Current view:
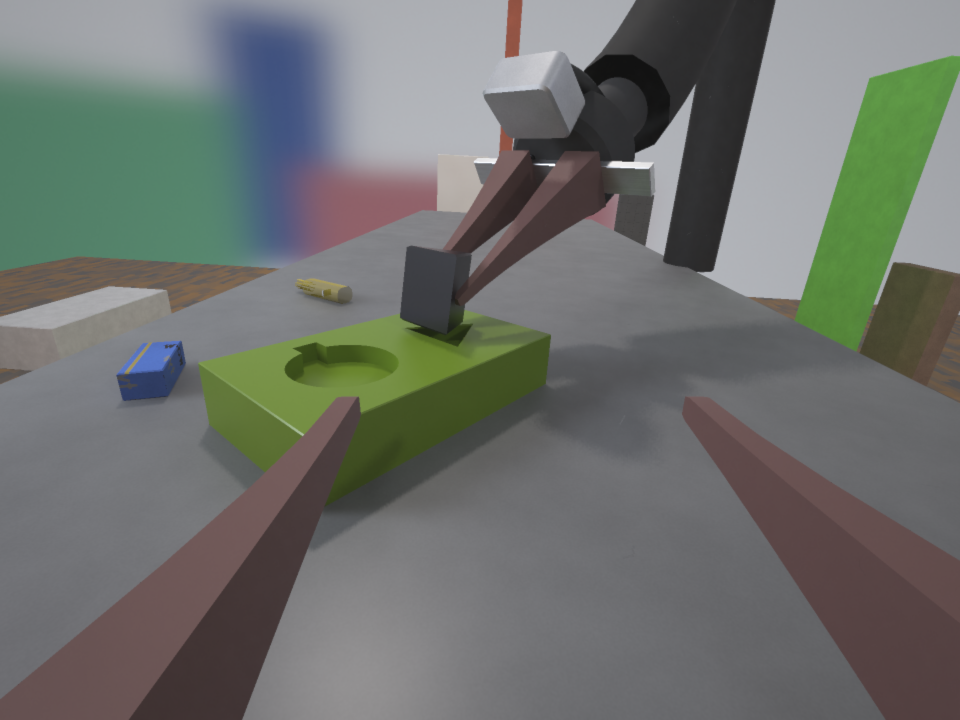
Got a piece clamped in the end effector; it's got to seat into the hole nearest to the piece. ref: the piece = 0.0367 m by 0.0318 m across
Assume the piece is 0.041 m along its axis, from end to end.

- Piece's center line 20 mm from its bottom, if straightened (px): x=436, y=290
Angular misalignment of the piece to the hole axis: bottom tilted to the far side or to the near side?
Near side
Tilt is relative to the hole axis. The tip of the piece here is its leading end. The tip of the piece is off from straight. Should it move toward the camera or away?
away
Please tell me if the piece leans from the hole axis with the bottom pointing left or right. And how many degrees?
Left, 5.7 degrees
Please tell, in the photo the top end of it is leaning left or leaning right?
right
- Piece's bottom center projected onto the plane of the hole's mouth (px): x=436, y=331
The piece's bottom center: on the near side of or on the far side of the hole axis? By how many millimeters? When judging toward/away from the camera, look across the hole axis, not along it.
Far side, 1 mm
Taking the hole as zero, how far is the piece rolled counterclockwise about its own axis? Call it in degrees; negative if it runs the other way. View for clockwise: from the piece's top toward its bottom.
-1.4
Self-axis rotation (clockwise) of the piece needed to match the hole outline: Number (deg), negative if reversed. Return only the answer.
-1.4
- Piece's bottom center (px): x=436, y=326
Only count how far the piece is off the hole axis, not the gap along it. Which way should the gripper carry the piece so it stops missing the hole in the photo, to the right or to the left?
It should carry it to the right.
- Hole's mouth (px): x=445, y=332
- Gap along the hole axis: 3 mm
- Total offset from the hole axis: 5 mm
